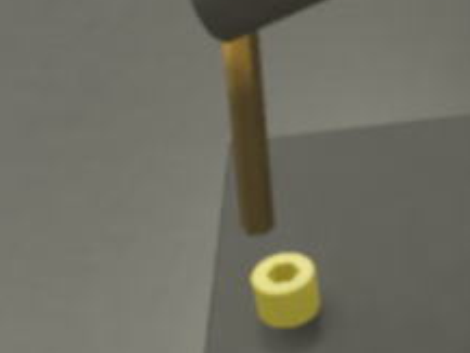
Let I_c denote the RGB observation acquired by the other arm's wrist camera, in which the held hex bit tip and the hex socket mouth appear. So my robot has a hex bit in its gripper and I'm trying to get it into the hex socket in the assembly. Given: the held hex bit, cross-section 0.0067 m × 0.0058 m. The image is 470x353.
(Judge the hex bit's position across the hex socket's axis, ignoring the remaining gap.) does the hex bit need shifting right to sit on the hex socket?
yes
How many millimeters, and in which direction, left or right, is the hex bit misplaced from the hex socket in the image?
3 mm, left
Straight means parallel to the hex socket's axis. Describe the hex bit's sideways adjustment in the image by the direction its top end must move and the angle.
Left, 5°
